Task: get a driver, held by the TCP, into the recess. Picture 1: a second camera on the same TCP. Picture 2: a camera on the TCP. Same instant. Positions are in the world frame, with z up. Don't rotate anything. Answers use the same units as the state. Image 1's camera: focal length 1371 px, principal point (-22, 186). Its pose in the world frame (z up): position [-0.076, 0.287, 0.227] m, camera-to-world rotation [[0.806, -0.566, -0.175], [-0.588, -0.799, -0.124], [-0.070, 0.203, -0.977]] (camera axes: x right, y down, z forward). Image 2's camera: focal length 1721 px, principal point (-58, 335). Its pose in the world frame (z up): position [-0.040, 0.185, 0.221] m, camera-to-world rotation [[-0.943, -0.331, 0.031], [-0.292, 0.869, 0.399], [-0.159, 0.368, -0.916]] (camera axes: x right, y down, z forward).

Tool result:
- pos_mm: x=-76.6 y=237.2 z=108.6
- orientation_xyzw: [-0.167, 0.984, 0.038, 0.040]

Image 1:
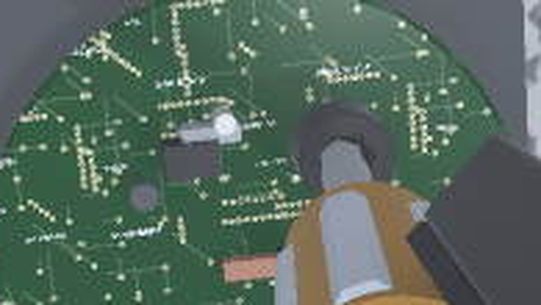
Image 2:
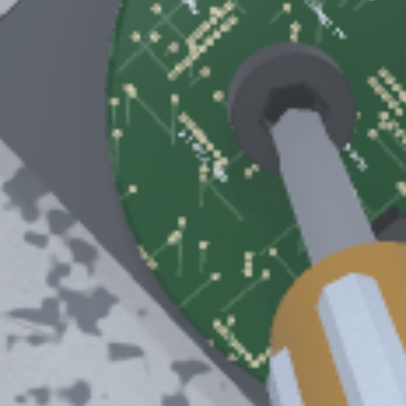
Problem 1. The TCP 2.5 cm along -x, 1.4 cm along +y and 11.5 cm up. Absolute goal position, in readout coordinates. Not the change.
x=-101.6 y=251.2 z=223.6
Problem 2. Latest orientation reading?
[-0.167, 0.984, 0.038, 0.040]
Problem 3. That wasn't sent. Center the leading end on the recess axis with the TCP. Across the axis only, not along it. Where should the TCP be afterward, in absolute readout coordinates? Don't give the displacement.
x=-75.8 y=235.9 z=108.5
